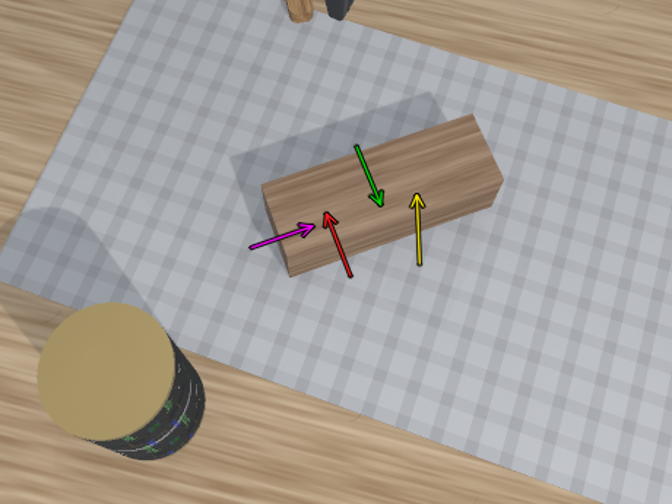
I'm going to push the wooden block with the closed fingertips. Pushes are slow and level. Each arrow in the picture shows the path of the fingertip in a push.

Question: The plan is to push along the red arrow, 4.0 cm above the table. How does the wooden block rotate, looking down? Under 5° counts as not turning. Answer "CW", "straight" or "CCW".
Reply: CW
